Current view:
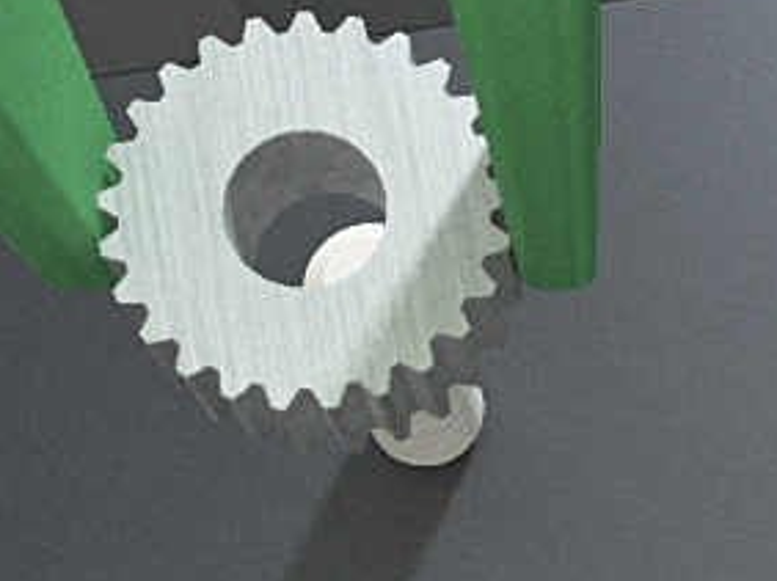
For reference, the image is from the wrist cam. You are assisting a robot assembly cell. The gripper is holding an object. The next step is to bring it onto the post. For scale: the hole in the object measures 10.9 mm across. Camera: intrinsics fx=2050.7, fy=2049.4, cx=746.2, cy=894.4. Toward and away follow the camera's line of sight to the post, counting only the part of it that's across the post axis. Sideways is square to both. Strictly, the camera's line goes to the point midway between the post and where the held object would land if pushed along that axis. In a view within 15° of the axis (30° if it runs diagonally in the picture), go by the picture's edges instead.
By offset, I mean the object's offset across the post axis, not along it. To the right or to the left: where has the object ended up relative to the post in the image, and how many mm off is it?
To the left, 2.0 mm

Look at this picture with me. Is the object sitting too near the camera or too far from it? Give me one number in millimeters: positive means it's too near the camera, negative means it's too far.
+4.1 mm

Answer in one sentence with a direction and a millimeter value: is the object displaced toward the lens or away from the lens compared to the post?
It is displaced 4.1 mm toward the lens.
